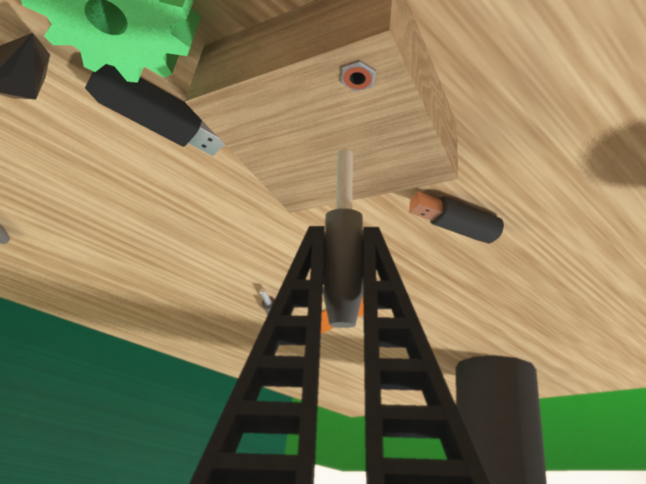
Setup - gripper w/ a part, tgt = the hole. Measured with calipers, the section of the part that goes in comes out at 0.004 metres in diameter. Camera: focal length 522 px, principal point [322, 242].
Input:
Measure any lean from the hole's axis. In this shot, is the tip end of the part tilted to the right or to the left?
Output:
It's tilted to the left.
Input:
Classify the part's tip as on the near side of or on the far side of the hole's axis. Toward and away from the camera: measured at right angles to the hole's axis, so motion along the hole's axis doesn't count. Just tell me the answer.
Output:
far side
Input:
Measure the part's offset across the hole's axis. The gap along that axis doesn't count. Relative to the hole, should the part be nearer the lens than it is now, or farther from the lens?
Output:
Nearer
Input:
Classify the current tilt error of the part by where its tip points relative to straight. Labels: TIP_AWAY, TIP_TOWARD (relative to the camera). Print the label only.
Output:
TIP_TOWARD
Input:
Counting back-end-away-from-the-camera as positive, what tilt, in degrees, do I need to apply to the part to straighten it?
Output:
-9 degrees
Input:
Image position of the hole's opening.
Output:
[357, 78]
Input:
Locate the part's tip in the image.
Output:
[345, 151]
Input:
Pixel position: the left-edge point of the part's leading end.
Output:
[339, 151]
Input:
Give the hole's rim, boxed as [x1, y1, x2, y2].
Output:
[349, 71, 365, 84]
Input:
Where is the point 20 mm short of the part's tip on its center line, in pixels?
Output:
[343, 223]
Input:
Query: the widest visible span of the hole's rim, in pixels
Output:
16
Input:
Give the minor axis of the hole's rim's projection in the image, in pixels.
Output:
13
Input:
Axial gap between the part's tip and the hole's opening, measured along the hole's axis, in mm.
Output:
24.0 mm
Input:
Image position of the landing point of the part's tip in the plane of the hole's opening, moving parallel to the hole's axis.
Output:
[353, 84]
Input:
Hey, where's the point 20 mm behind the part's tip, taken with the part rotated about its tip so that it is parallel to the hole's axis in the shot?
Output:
[336, 217]
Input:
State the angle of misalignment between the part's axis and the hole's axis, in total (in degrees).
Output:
10
